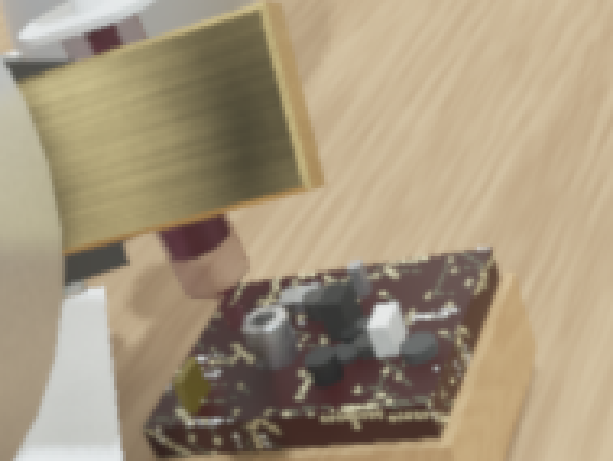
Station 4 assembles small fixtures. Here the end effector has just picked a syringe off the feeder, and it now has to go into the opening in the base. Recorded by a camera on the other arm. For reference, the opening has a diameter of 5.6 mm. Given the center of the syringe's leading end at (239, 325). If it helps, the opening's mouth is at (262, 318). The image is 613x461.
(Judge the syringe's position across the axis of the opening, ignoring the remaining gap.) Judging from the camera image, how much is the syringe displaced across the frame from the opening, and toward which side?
4.7 mm toward the left
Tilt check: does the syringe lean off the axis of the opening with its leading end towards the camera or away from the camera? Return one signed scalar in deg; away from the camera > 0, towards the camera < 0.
-1
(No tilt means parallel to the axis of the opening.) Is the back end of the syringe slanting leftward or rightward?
It slants leftward.
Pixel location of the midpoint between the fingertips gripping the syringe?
(176, 171)
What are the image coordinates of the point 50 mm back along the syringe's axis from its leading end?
(128, 90)
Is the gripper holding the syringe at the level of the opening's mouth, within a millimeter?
yes
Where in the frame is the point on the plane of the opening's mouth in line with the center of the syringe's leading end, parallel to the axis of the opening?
(239, 326)
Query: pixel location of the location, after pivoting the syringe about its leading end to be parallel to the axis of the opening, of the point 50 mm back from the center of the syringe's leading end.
(136, 88)
